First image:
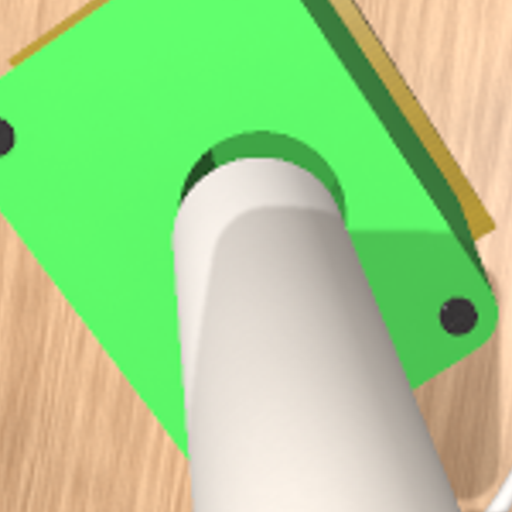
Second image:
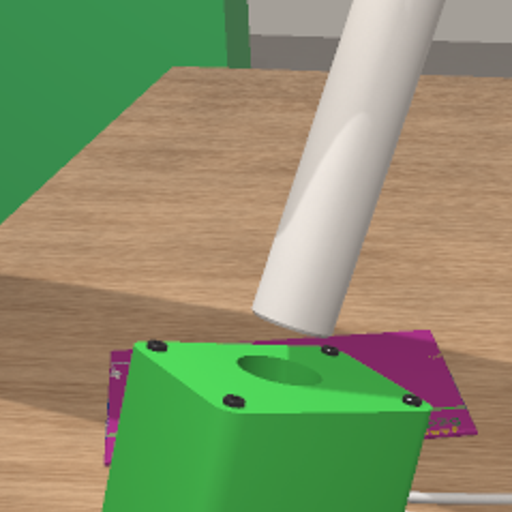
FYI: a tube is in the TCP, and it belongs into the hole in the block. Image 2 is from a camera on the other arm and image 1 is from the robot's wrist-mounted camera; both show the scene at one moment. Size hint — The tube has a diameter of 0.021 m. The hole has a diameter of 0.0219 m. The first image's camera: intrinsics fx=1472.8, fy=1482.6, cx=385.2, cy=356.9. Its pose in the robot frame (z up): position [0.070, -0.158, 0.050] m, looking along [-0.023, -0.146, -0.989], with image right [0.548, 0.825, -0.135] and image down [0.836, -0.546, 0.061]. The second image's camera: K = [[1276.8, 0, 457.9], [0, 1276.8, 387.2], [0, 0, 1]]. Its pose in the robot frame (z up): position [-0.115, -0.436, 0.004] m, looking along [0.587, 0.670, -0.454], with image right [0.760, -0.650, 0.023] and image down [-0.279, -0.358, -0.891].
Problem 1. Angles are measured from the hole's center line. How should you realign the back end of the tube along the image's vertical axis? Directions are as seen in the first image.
Tilt it up
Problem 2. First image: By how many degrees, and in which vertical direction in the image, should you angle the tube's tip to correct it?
6° down
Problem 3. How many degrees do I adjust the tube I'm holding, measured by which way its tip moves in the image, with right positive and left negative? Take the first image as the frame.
7°
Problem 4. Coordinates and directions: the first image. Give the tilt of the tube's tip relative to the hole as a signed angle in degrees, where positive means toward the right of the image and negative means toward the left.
-7°
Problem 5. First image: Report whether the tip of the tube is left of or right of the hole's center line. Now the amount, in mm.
right, 0.1 mm
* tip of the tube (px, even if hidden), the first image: (258, 238)
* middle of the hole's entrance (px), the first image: (262, 215)
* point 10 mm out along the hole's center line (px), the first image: (258, 232)
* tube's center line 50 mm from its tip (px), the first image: (300, 417)
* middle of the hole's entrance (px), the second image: (279, 370)
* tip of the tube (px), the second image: (290, 325)
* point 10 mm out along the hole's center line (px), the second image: (288, 332)
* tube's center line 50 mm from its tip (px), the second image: (355, 132)
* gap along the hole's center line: 12.0 mm
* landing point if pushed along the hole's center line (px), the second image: (280, 370)
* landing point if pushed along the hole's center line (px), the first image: (263, 216)
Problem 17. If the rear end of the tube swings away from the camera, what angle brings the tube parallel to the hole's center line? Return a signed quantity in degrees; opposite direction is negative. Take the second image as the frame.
-8
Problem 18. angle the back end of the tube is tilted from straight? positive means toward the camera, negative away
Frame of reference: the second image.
-8°
